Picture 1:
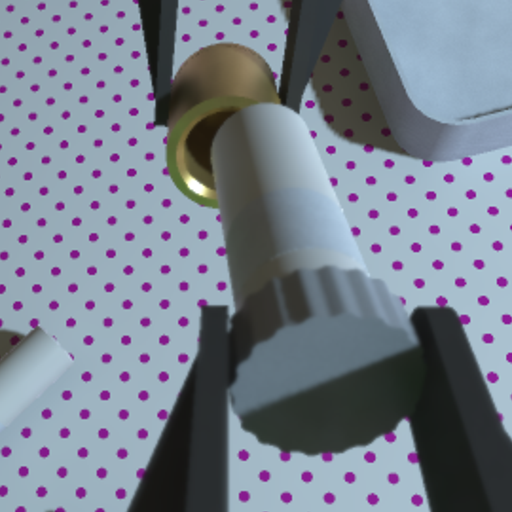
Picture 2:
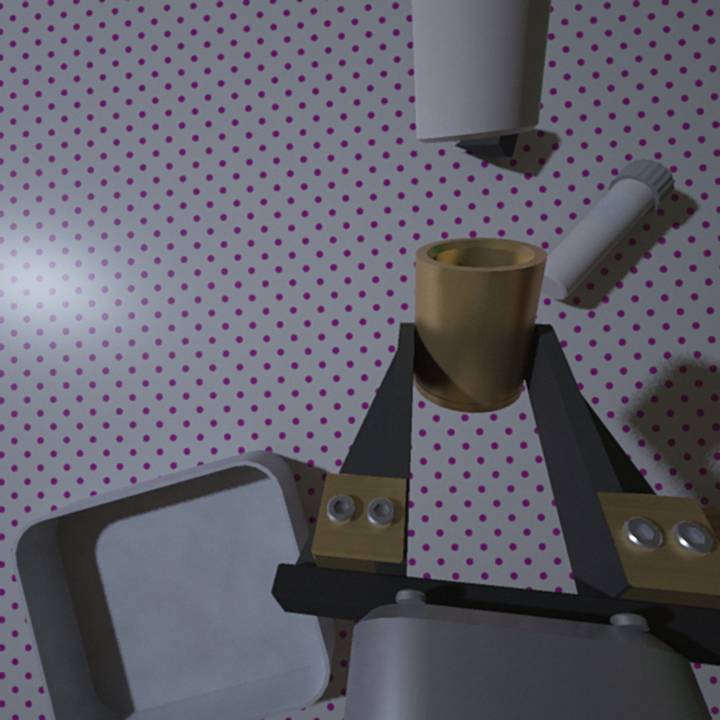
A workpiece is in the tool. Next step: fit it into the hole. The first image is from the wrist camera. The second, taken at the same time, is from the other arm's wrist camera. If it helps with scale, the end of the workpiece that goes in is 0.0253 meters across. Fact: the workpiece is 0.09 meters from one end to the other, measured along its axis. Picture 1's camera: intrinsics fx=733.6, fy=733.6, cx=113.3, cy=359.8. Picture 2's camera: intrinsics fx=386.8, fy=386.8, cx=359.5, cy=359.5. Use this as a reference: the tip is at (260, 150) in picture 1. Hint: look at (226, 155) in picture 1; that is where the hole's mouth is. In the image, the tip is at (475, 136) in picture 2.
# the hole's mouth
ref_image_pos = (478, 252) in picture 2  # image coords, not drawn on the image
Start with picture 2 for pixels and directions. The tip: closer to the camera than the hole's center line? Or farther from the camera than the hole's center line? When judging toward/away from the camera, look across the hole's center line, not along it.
Closer

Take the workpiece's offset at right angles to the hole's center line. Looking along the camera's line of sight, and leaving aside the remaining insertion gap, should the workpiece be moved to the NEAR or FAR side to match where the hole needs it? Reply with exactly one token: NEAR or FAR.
FAR
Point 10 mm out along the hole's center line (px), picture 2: (482, 216)

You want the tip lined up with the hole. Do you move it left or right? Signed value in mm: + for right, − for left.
3.4
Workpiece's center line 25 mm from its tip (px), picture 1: (273, 197)
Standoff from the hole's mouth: 29.6 mm
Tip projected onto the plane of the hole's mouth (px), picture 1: (253, 104)
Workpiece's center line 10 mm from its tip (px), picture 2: (476, 80)
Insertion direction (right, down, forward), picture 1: [0.08, -0.66, 0.75]

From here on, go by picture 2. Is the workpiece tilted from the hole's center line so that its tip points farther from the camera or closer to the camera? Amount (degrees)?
1° farther

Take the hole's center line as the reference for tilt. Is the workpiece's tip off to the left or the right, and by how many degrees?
The right, 3°

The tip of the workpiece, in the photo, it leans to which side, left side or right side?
right
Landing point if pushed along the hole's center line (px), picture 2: (464, 269)
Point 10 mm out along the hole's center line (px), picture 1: (227, 171)
